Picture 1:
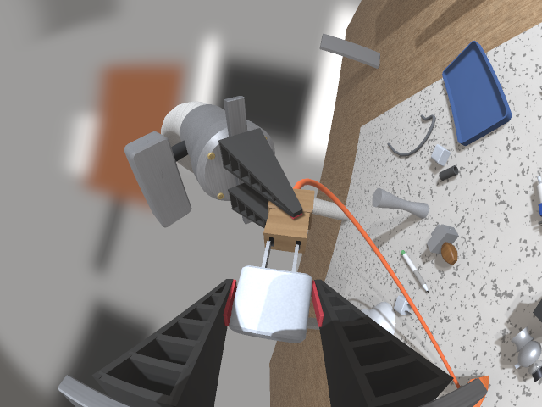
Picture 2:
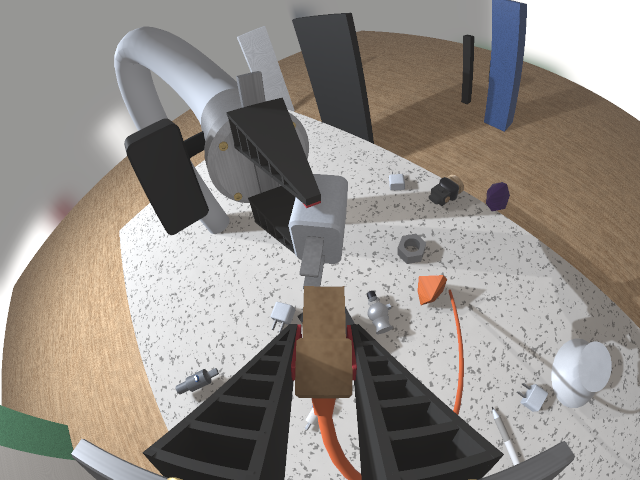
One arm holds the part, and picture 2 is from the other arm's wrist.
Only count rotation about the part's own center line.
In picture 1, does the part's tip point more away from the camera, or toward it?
away
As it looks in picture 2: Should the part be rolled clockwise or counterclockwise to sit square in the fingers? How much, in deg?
2 degrees counterclockwise
